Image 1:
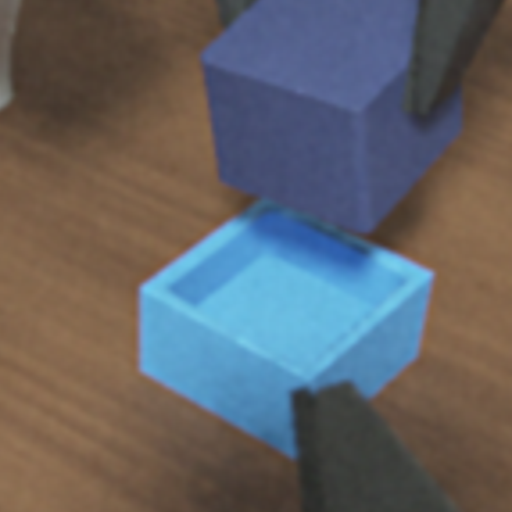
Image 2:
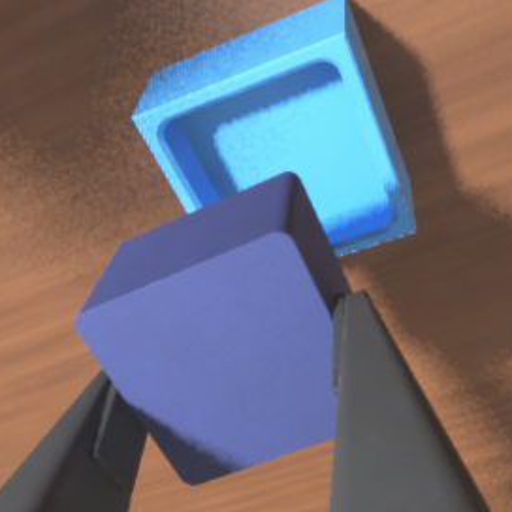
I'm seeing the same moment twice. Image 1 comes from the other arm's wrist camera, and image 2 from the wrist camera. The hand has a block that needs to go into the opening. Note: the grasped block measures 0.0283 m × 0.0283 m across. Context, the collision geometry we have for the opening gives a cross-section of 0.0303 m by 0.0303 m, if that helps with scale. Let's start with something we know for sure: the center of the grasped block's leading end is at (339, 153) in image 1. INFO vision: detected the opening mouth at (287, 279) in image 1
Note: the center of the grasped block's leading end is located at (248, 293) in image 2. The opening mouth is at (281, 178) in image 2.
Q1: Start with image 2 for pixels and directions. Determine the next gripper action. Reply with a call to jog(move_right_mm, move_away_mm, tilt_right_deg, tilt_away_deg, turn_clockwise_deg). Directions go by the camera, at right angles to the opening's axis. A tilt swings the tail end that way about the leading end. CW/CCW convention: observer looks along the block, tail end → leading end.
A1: jog(2.6, -5.6, 1, 10, 2)
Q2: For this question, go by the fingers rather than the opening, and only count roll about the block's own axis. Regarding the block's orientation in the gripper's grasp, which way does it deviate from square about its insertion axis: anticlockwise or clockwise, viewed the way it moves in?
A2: Anticlockwise
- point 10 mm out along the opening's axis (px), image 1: (292, 230)
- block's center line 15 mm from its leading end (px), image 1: (334, 70)
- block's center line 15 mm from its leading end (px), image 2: (237, 344)
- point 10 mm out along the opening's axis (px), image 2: (277, 210)
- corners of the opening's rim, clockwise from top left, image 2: (155, 128), (334, 57), (396, 225), (239, 276)
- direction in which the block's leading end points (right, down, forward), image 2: [0.00, -0.55, 0.84]
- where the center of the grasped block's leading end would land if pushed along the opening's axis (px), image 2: (262, 205)
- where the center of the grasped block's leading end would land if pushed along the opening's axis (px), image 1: (323, 282)
